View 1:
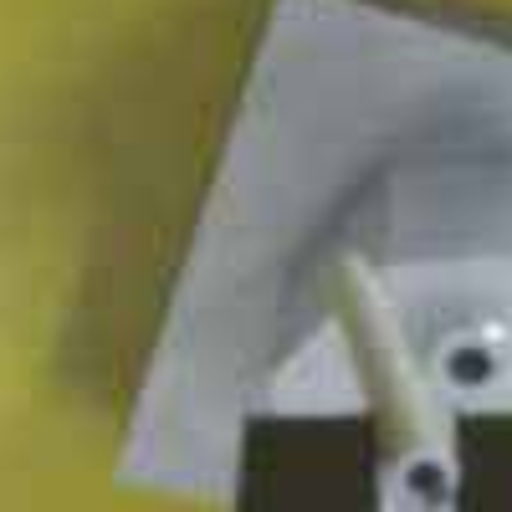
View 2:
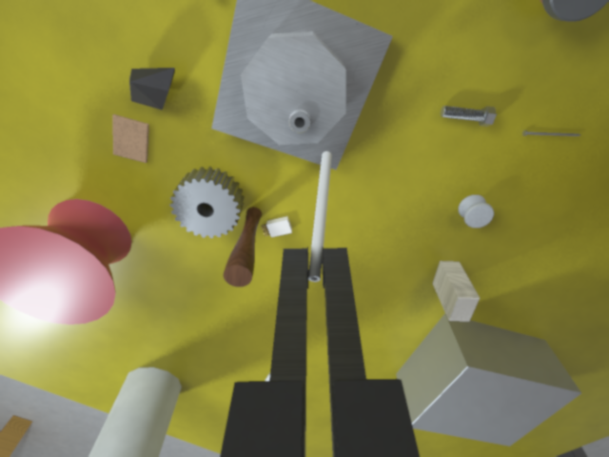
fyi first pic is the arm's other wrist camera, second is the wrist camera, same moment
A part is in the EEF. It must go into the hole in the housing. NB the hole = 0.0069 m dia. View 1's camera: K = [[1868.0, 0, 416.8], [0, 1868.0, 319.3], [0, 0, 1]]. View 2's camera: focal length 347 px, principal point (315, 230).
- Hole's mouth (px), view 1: (470, 366)
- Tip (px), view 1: (346, 273)
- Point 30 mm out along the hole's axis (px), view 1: (479, 499)
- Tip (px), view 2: (326, 155)
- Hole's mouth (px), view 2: (299, 122)
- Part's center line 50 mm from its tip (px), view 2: (320, 215)
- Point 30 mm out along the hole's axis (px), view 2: (298, 138)
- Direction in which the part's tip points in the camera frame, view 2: [0.09, -0.81, 0.58]
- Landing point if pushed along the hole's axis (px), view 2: (326, 152)
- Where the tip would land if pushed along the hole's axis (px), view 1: (347, 251)

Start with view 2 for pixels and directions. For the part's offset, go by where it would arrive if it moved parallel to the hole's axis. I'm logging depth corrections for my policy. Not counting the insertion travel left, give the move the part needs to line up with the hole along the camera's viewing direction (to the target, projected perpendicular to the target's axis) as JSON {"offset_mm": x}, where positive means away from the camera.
{"offset_mm": -20}

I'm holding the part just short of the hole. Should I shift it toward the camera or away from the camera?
I should shift it toward the camera.

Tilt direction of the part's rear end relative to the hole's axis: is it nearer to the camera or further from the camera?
Further

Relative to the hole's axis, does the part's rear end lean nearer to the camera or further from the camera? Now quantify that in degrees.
Further, 20 degrees

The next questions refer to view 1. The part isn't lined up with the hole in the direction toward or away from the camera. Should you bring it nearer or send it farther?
Farther
